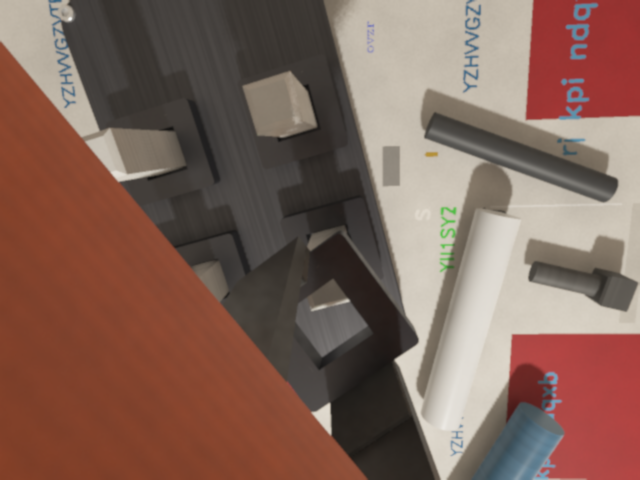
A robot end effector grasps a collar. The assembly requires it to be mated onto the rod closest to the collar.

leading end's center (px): (328, 315)
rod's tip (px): (326, 286)
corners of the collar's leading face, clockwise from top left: (242, 300), (342, 227), (417, 330), (315, 398)
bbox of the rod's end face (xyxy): [305, 266, 347, 306]
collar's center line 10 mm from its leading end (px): (326, 325)
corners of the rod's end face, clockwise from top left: (305, 274), (338, 266), (347, 298), (314, 306)
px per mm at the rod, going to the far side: 2.9
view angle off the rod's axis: 19 degrees
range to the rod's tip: 14.8 cm
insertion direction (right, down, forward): [0.06, -0.21, 0.97]
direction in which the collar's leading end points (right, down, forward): [0.09, -0.11, 0.99]
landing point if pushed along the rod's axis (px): (330, 300)
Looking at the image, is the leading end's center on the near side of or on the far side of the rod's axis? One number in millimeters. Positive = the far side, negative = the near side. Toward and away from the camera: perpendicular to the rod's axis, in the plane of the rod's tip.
4.5
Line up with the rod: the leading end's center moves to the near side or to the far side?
near side
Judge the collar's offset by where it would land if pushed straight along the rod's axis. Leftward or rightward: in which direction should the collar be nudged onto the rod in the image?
Leftward
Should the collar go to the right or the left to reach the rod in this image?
The left
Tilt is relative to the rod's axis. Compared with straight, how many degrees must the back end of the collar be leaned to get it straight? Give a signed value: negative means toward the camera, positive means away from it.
+6°
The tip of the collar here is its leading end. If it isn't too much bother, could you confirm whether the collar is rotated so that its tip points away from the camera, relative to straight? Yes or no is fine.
Yes
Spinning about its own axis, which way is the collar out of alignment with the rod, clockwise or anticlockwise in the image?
It's out anticlockwise.
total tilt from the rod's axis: 6 degrees
